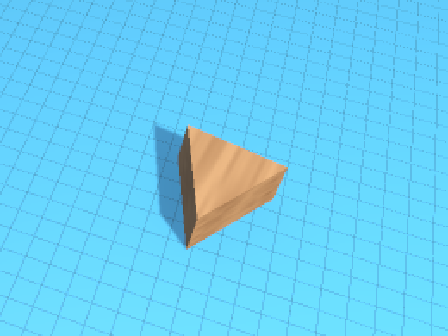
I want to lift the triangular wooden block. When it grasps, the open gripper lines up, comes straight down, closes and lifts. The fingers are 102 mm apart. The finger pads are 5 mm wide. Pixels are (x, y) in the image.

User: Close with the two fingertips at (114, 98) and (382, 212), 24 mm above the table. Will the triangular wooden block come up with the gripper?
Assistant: No.
